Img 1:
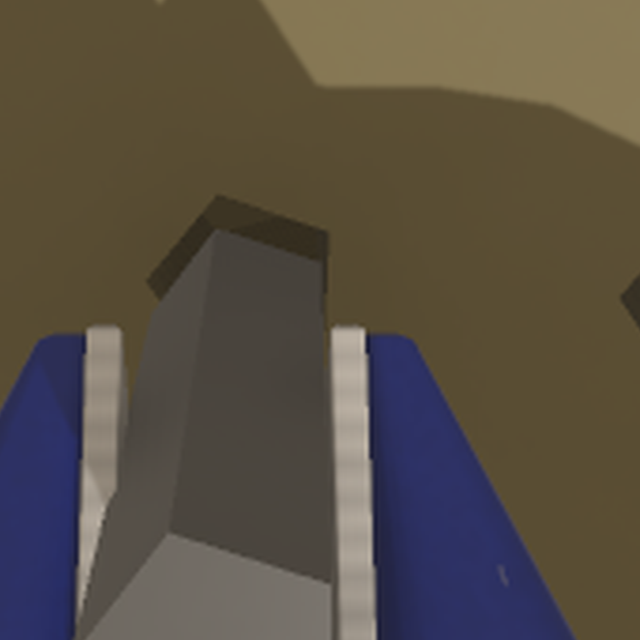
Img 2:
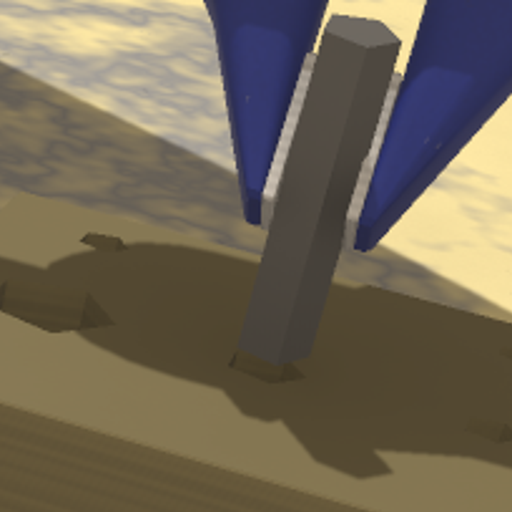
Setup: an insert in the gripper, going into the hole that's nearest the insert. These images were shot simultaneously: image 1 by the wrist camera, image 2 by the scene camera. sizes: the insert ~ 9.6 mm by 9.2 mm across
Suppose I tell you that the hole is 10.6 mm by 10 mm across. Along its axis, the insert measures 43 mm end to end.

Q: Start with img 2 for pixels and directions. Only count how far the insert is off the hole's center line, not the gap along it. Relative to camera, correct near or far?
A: Near
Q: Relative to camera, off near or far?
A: Far
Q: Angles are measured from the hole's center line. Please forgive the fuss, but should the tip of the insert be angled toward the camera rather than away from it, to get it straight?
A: Yes
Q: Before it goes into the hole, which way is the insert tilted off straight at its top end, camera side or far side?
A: Camera side
